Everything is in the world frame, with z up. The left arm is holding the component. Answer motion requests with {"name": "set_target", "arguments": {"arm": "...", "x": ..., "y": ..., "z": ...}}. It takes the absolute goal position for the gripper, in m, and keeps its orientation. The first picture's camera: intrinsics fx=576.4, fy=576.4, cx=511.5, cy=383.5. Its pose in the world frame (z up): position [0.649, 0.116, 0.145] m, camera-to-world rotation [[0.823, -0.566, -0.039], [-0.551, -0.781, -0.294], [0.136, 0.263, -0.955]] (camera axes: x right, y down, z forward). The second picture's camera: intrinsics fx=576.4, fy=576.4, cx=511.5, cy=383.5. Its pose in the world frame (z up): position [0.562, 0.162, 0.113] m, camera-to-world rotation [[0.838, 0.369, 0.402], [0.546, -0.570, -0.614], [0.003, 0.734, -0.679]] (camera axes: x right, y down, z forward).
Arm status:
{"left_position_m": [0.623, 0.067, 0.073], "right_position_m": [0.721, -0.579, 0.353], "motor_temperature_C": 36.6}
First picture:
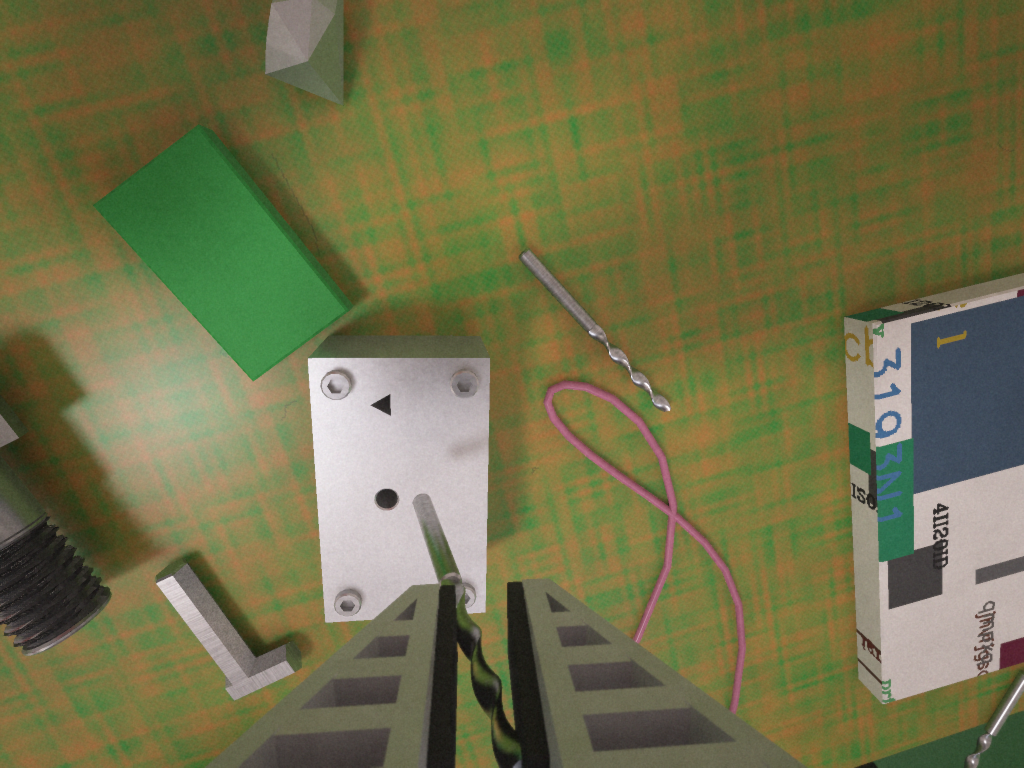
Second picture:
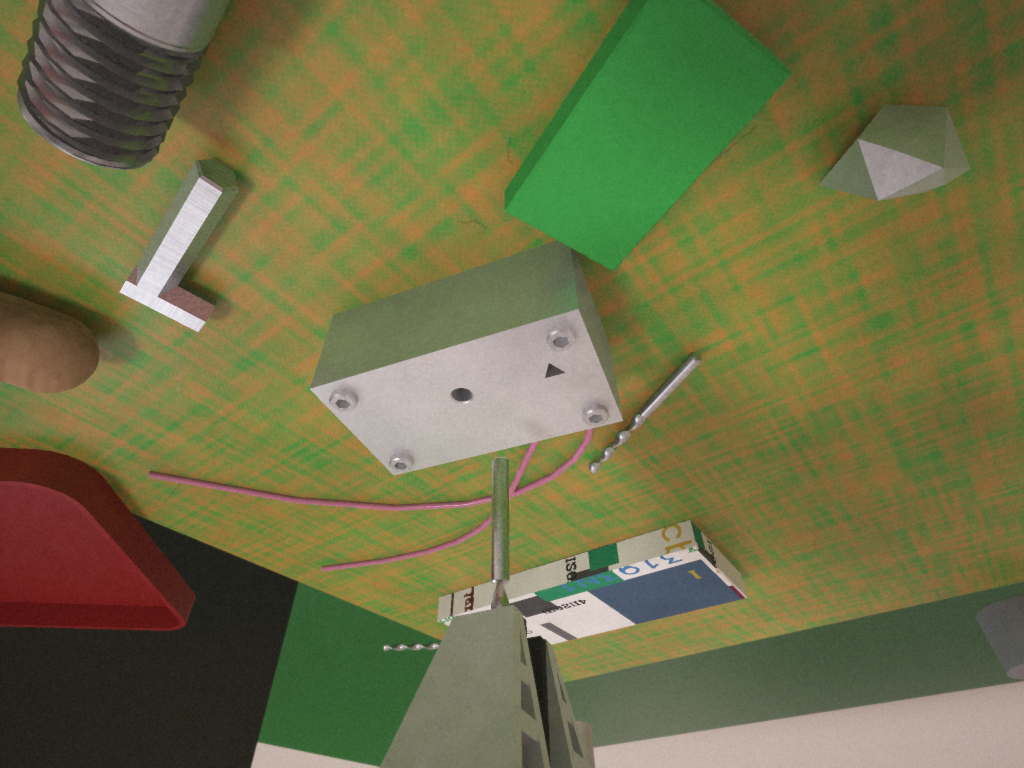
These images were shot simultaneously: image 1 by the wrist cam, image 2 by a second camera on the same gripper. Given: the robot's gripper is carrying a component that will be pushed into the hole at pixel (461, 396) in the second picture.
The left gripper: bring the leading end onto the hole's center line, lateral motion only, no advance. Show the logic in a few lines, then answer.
Now at [0.623, 0.067, 0.073]
Move by [-0.010, -0.001, 0.000]
x: 0.623 - 0.010 = 0.613
y: 0.067 - 0.001 = 0.066
z: 0.073 + 0.000 = 0.073
=> {"name": "set_target", "arguments": {"arm": "left", "x": 0.613, "y": 0.066, "z": 0.073}}
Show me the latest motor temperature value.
36.6 C
